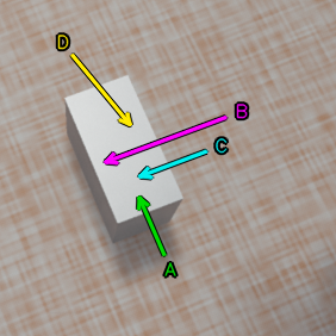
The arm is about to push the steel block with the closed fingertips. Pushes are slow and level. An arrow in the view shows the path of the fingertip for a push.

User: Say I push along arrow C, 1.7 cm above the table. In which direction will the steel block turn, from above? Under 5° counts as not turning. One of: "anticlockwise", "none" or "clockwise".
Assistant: clockwise
